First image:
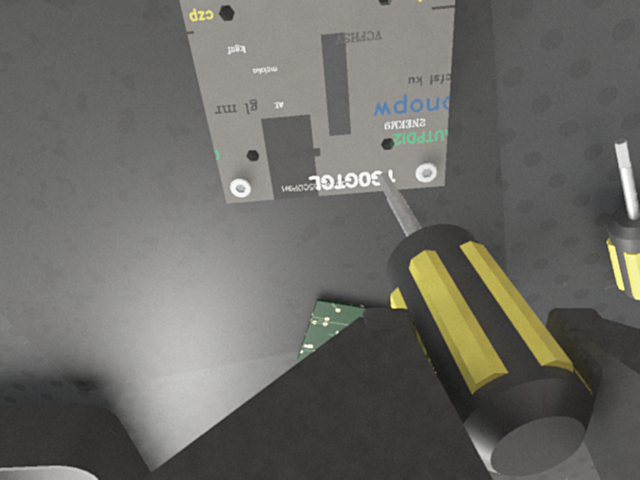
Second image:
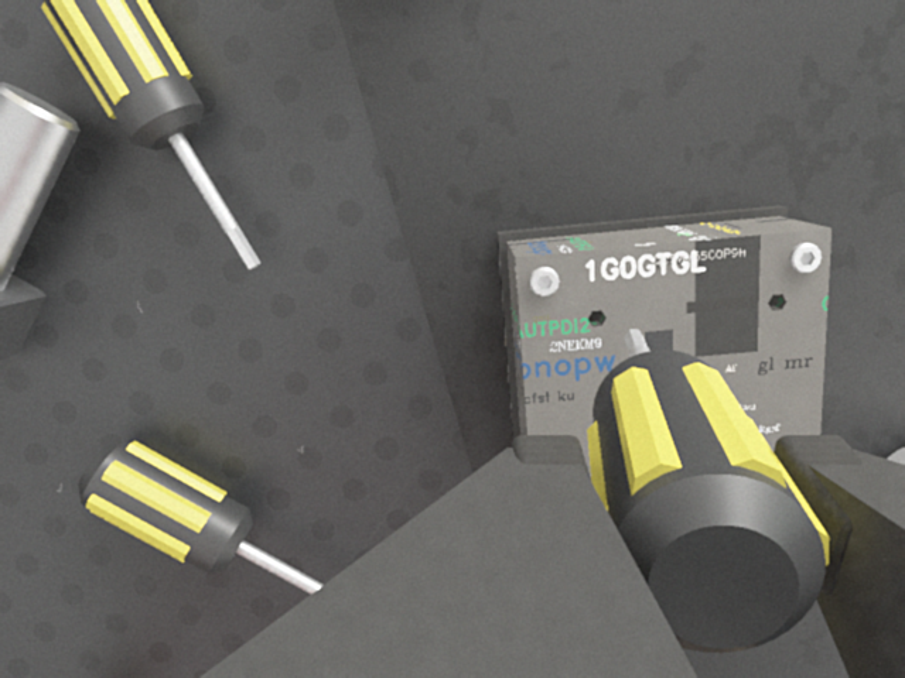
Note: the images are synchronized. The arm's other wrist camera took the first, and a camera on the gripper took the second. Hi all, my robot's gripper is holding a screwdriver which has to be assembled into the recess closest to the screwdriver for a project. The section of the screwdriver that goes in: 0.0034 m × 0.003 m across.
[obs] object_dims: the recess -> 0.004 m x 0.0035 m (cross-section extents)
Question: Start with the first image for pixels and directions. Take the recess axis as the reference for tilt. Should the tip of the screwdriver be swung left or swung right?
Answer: It should be swung right.

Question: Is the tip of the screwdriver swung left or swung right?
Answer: It's swung left.

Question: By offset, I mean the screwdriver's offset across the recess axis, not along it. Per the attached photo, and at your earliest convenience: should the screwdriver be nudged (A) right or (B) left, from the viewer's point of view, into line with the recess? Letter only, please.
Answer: A

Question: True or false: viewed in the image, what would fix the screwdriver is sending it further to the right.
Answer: True

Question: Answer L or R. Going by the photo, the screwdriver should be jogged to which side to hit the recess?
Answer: R
